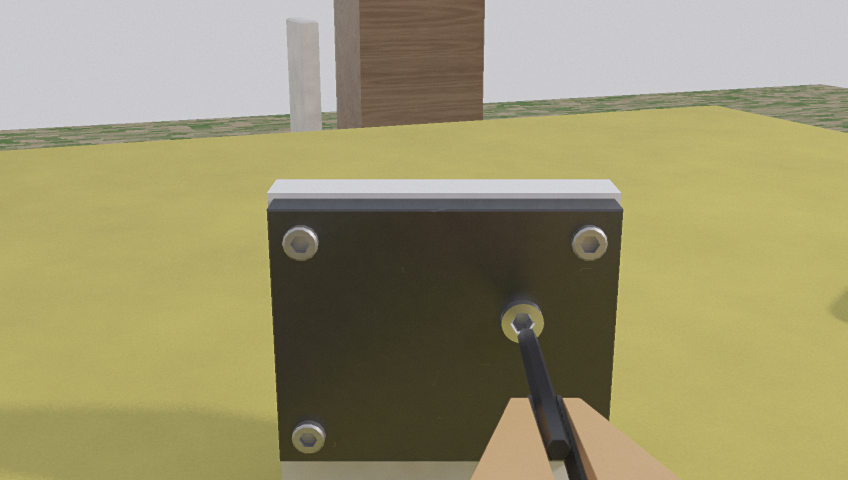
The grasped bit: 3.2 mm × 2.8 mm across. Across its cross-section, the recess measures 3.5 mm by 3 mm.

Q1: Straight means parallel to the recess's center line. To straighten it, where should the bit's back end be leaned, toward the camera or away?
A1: It should be leaned away from the camera.
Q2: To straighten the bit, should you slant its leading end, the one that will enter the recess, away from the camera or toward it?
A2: toward
